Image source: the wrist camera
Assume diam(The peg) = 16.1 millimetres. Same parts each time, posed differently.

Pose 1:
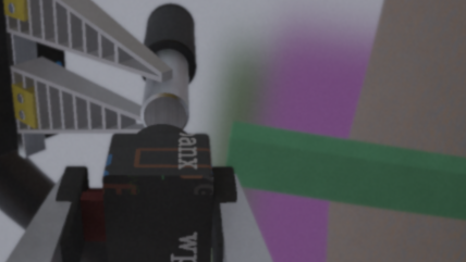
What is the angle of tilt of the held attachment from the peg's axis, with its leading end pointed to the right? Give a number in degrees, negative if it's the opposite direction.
0.0
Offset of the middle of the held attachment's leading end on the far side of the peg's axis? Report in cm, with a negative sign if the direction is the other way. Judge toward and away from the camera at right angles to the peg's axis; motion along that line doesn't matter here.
0.0
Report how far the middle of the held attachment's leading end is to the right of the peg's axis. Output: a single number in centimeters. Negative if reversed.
0.0

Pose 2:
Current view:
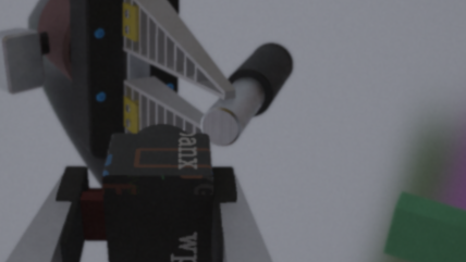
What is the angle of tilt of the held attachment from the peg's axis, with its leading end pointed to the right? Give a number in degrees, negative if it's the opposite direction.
-18.9
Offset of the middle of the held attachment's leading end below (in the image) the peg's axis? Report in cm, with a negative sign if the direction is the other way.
-1.3
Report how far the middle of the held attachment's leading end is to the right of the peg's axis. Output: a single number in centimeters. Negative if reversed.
0.0

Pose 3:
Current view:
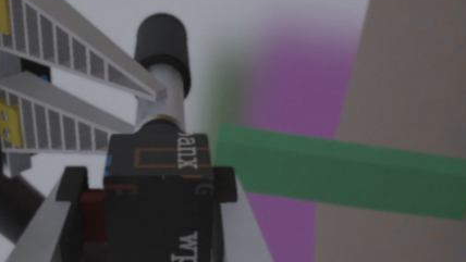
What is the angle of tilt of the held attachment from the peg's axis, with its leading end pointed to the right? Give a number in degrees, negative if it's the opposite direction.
0.0
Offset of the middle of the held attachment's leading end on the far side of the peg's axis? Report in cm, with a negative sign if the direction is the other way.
0.0
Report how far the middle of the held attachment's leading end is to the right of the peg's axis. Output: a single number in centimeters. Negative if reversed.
0.0

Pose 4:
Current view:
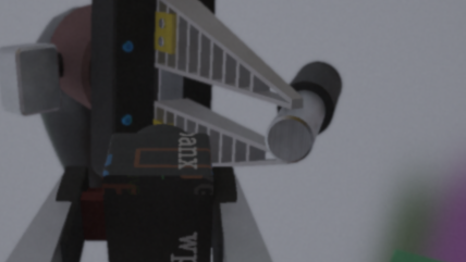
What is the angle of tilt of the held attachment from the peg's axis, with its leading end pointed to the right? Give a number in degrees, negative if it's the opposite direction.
-17.1
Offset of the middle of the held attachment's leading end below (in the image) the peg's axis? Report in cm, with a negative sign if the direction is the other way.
-0.1
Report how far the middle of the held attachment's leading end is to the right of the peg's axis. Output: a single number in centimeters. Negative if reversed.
-3.2

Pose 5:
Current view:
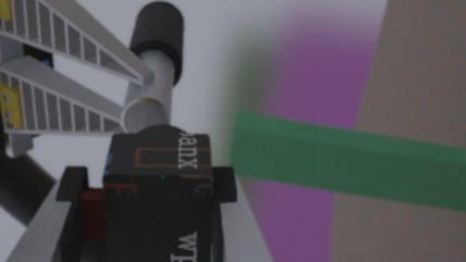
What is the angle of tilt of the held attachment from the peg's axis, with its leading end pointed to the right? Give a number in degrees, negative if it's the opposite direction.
-0.3
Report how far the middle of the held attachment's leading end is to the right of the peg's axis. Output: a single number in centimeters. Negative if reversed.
0.6

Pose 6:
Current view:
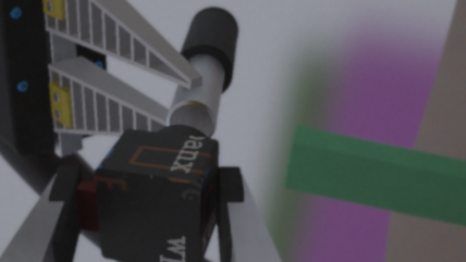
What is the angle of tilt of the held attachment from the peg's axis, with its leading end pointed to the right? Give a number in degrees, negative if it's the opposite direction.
7.3
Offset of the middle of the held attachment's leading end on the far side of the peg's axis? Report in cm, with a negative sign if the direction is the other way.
0.0
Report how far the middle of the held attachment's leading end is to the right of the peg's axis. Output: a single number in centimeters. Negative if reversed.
0.0

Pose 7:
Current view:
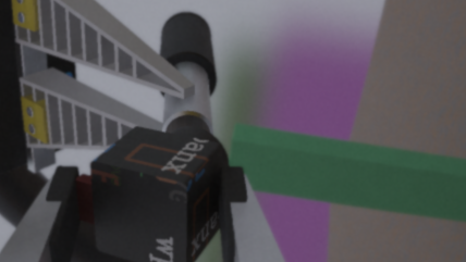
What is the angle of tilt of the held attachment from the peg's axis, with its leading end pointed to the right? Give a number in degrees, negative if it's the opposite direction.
25.0
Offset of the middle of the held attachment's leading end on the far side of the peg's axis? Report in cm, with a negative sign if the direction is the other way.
0.0
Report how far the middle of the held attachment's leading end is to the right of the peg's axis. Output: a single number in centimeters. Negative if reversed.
0.2

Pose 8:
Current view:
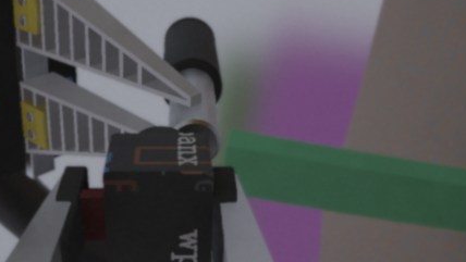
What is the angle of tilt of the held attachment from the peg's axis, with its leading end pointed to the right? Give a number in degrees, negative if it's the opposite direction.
-0.8
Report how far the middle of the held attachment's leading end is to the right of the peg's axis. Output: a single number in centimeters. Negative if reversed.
-1.0
